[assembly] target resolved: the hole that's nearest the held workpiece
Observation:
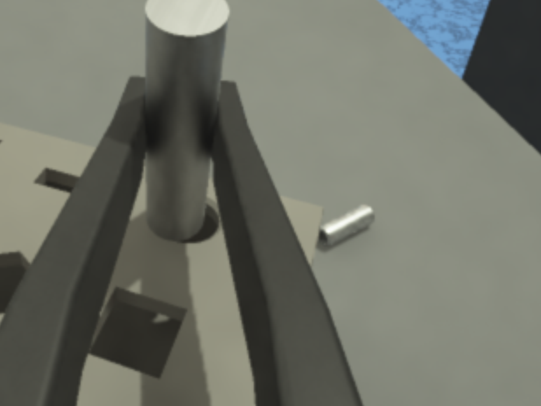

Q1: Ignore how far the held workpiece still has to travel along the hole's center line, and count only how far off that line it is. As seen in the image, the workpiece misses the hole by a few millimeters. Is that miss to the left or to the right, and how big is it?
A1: To the left, 4.3 mm
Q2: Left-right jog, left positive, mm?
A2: -4.3 mm
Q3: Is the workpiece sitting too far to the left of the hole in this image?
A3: Yes
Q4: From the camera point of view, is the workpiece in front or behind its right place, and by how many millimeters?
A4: In front, 1.7 mm
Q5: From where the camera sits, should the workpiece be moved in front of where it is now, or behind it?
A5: behind
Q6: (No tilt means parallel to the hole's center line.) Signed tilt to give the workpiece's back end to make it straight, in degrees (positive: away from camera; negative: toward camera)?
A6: +11°
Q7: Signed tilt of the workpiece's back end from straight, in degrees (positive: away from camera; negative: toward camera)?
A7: -11°
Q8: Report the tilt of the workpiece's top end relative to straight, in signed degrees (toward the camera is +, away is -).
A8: +11°
